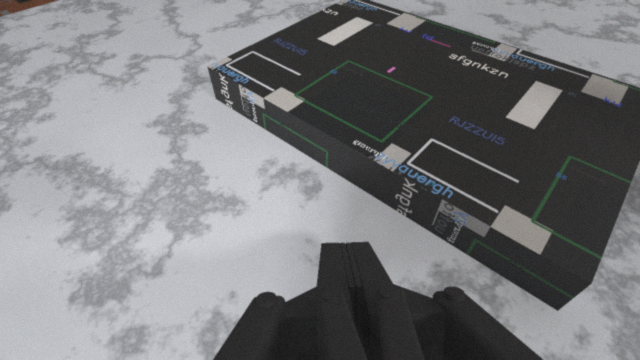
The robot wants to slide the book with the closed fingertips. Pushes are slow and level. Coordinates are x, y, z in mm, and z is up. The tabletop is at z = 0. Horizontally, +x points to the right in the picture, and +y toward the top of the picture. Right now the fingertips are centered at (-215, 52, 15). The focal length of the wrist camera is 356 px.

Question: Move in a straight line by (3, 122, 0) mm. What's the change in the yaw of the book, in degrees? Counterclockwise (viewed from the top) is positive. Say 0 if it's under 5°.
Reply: -27

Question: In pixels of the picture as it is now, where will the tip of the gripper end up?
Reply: (340, 78)

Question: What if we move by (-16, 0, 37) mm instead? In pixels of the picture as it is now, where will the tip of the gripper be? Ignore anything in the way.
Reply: (294, 203)

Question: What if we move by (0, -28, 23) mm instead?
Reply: (355, 325)

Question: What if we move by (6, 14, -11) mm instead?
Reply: (357, 251)

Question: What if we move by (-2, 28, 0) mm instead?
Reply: (337, 205)

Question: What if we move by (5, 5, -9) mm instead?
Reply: (357, 268)

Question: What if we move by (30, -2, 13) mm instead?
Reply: (440, 254)
